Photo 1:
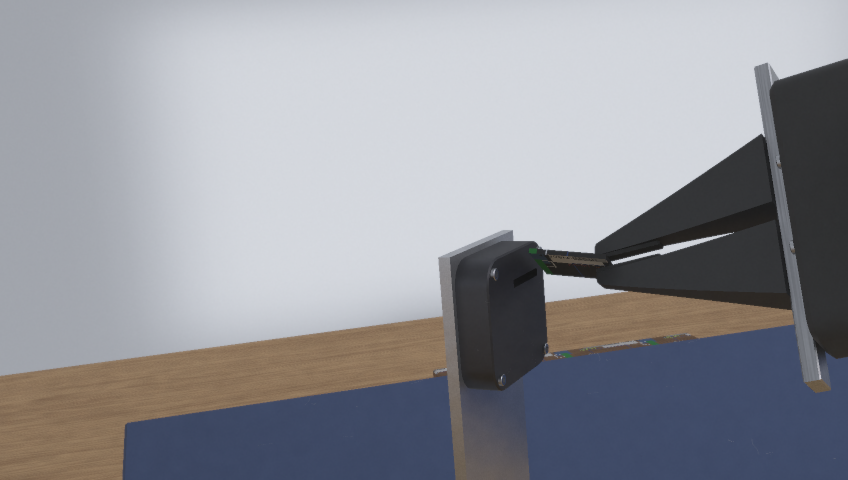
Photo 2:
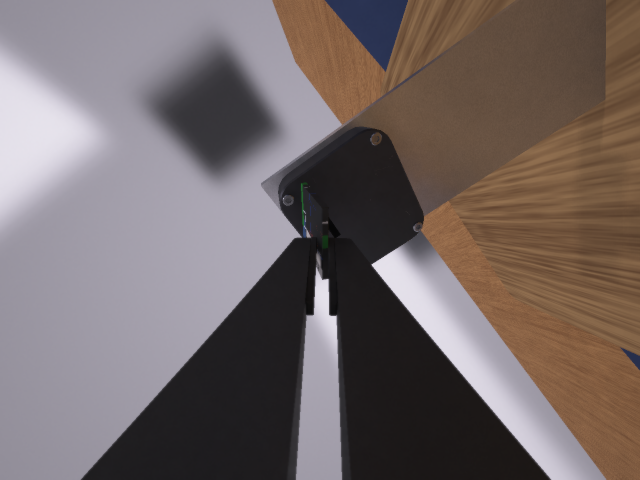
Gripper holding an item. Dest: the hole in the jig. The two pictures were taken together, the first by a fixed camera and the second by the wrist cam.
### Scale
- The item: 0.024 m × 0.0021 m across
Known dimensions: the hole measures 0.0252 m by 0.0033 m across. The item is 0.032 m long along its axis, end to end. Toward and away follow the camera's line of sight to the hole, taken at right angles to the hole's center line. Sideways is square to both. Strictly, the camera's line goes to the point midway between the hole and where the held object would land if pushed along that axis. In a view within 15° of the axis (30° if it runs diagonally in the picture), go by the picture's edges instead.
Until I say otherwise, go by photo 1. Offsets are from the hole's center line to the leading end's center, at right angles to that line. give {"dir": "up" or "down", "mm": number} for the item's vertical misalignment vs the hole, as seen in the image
{"dir": "up", "mm": 6.6}
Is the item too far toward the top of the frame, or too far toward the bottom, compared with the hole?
Too far toward the top
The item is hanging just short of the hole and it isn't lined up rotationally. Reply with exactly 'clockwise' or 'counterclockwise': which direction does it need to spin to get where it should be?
counterclockwise
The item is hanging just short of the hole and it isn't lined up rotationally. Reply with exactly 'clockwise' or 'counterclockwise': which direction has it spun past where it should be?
clockwise
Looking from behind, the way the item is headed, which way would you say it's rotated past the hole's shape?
Clockwise.
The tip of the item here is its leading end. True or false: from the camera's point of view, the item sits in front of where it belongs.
False
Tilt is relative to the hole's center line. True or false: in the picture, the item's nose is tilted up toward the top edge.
True
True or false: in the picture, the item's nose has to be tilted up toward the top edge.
False
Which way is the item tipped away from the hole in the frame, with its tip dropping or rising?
rising
